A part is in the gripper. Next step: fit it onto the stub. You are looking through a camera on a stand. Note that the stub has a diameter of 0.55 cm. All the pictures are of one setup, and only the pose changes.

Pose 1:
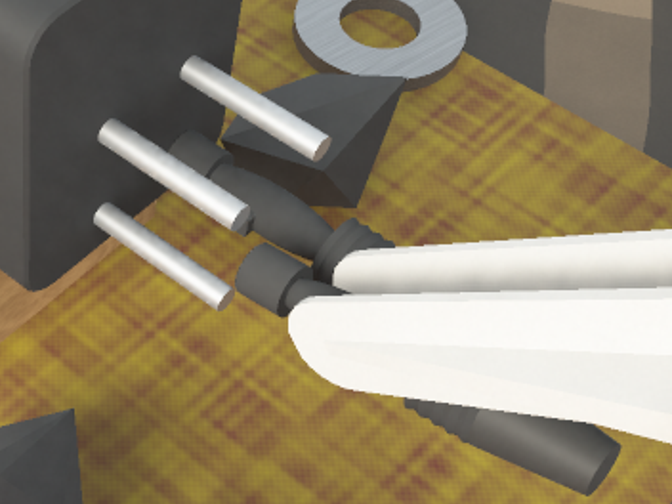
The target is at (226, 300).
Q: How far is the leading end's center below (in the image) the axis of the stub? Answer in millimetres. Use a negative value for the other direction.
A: -8

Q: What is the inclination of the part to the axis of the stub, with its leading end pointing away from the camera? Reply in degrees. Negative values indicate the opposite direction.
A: 5.4

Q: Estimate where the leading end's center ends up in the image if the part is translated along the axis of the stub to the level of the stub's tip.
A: (249, 265)

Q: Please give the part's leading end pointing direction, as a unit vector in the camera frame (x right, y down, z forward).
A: [-0.69, -0.48, 0.55]

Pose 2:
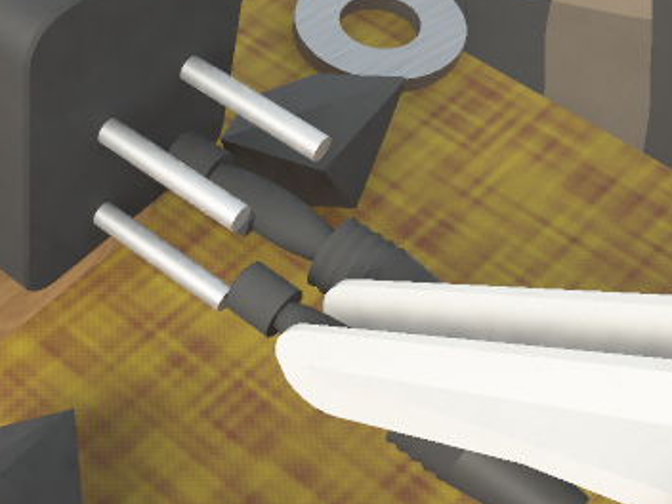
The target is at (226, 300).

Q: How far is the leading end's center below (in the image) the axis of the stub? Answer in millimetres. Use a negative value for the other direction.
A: -4

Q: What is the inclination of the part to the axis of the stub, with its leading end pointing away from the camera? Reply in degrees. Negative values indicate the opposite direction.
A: -1.8

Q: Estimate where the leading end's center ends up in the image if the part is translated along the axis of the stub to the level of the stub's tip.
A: (241, 283)

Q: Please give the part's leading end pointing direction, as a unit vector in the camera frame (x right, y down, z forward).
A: [-0.70, -0.57, 0.43]

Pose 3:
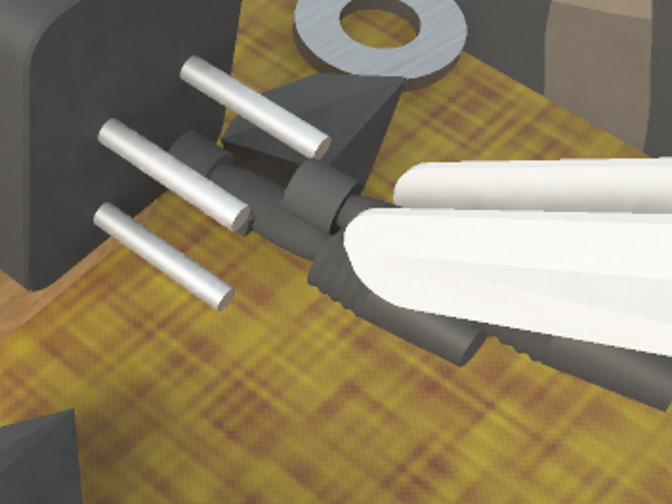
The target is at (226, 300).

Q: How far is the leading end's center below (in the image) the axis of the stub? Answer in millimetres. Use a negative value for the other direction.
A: -26

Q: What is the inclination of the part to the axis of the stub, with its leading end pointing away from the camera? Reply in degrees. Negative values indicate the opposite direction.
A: -3.5

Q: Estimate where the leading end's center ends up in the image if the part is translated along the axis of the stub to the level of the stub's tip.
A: (287, 177)

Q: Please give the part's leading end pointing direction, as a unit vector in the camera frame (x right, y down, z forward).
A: [-0.76, -0.49, 0.42]

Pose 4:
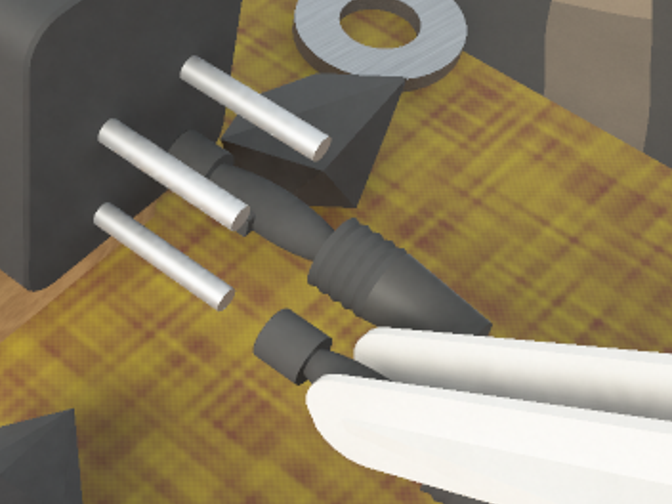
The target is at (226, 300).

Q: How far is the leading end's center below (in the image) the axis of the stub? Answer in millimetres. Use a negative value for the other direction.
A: 0

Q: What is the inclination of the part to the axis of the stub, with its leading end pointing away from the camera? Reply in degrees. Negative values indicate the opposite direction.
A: 0.0

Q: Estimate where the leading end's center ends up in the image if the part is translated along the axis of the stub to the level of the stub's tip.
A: (226, 300)

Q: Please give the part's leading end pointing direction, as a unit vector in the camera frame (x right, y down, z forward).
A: [-0.70, -0.55, 0.46]

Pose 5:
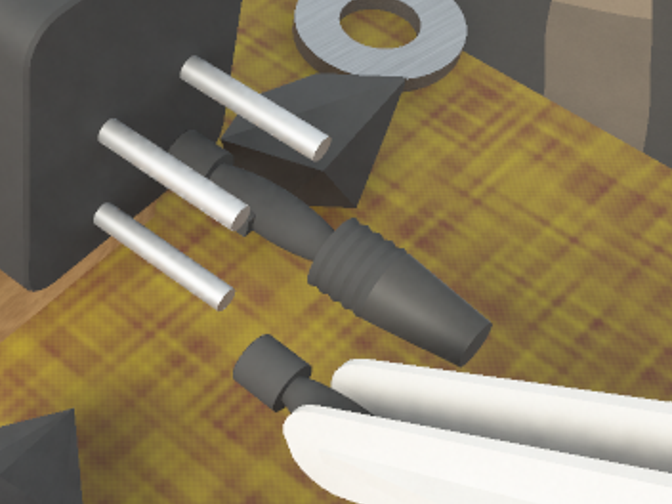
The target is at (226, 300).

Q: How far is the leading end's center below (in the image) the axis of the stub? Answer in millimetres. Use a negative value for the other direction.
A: 6

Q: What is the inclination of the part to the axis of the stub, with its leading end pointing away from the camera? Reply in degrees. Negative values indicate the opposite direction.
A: 1.2

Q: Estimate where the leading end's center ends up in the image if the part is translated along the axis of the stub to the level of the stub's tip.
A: (206, 324)

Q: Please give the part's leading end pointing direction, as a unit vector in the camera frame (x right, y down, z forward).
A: [-0.66, -0.58, 0.48]

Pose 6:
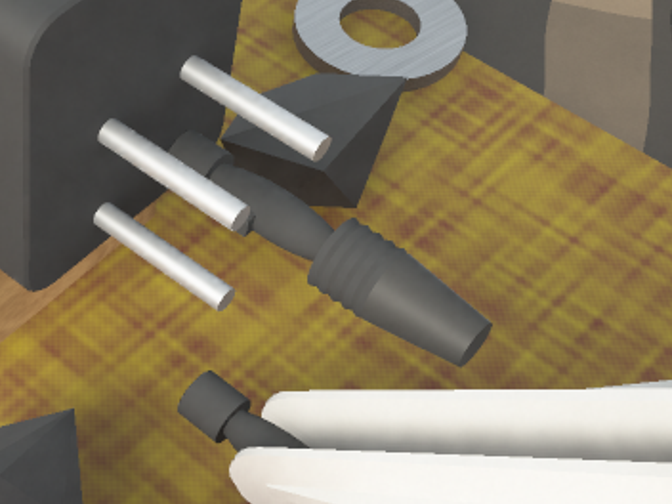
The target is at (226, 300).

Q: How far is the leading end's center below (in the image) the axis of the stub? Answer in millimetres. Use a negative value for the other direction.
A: 19

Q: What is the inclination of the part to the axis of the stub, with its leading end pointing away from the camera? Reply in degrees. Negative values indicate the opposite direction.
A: -1.4

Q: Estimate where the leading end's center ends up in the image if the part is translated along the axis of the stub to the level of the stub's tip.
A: (190, 388)

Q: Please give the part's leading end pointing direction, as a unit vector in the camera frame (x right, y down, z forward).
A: [-0.69, -0.57, 0.44]

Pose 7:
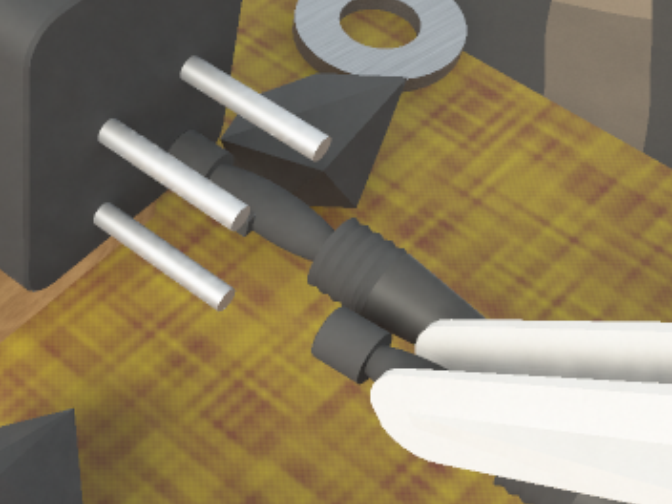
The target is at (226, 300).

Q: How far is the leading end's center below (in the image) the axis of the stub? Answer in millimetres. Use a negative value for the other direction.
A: -6

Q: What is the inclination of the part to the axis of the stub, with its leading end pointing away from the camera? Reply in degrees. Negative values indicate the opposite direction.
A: 1.4

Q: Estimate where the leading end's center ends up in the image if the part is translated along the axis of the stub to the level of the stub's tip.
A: (244, 273)

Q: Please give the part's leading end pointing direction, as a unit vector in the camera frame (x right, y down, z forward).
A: [-0.71, -0.50, 0.49]
